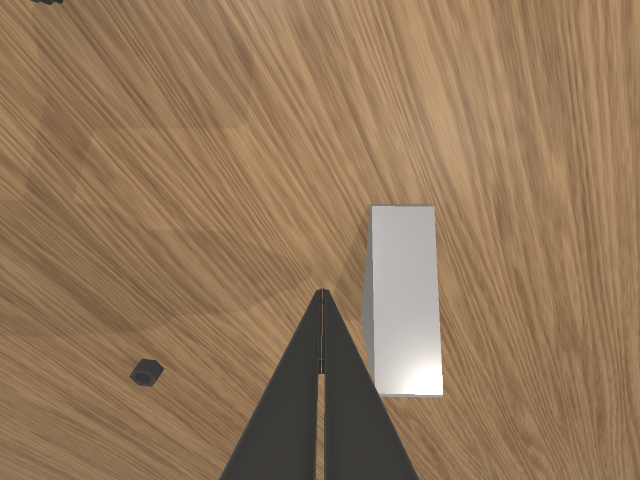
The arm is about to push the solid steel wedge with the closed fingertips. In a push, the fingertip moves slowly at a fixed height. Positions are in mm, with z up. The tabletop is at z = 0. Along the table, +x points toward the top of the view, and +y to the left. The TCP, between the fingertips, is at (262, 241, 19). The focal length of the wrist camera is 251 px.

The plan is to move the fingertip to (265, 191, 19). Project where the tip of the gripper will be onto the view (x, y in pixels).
(428, 290)

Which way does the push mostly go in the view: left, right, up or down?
right

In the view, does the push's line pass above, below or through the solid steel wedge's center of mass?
Above it

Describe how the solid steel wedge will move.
It slides, and turns clockwise by about 45° (seen from above).
